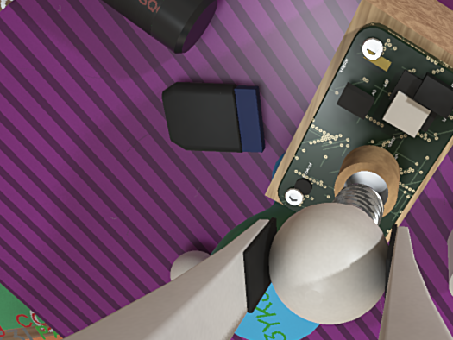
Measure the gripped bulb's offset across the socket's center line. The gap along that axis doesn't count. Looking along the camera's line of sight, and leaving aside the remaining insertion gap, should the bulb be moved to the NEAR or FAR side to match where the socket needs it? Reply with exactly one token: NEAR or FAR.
FAR
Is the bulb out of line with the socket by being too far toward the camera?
Yes
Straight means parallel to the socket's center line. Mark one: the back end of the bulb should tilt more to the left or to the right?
right
